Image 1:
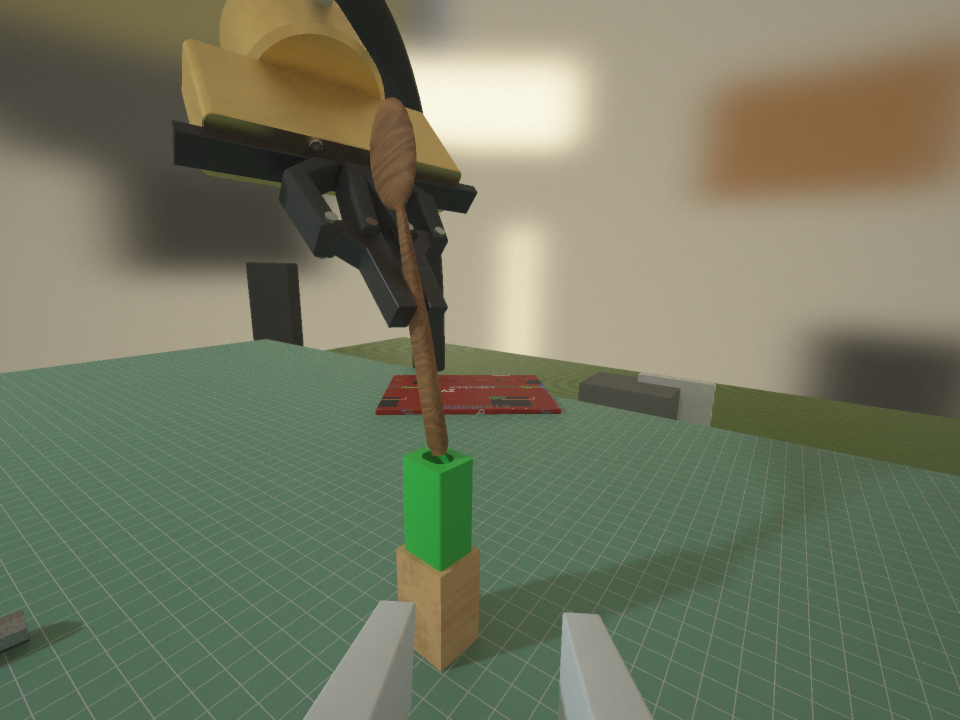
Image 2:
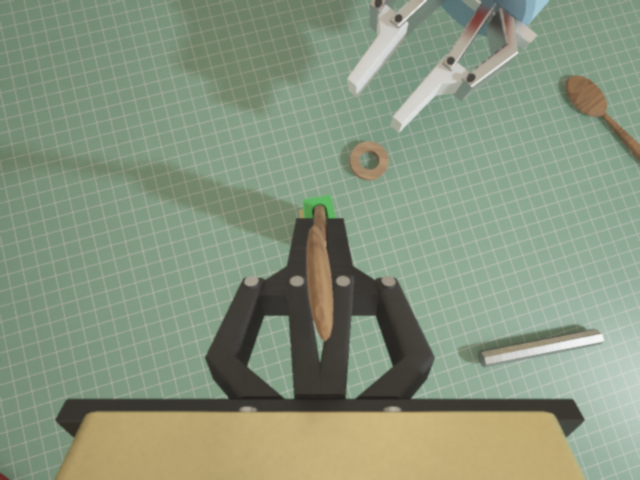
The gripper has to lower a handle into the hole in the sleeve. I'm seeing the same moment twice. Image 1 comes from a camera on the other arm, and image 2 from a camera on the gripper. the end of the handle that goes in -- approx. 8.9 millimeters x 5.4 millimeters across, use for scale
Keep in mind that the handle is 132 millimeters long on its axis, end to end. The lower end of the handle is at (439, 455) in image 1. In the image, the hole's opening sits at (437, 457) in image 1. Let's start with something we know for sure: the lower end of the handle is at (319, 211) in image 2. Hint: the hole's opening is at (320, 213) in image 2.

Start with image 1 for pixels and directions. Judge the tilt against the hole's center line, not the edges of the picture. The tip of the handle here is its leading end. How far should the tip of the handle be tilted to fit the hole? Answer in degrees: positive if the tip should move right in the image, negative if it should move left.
-9°
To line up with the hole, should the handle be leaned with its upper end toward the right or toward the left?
Its upper end should be leaned toward the right.
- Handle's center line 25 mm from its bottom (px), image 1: (428, 384)
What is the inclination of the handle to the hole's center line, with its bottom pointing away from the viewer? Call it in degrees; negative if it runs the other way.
-19
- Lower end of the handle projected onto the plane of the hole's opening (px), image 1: (439, 457)
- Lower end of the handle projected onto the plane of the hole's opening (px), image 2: (319, 212)
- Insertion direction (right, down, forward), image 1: [-0.02, 0.97, 0.23]
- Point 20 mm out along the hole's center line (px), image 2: (321, 206)
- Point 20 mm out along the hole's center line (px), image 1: (437, 403)
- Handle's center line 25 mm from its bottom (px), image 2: (319, 219)
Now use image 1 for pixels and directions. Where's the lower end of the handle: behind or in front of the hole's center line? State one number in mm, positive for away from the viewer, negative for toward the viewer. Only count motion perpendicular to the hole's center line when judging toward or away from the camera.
-0.8
